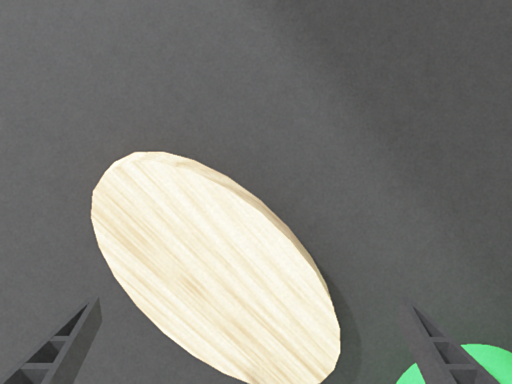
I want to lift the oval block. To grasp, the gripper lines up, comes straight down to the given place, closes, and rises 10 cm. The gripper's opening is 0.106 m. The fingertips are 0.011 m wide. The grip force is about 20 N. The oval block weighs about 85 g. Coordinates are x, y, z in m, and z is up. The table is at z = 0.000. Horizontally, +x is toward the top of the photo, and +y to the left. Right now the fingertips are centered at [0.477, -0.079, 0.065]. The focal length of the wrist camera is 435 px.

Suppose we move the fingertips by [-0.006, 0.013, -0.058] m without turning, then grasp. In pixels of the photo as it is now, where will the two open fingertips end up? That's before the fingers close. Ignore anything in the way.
[114, 243] and [333, 244]

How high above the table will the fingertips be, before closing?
0.007 m

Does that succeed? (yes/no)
no

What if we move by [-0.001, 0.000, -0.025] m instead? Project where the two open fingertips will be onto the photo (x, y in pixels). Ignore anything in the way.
[121, 271] and [379, 272]
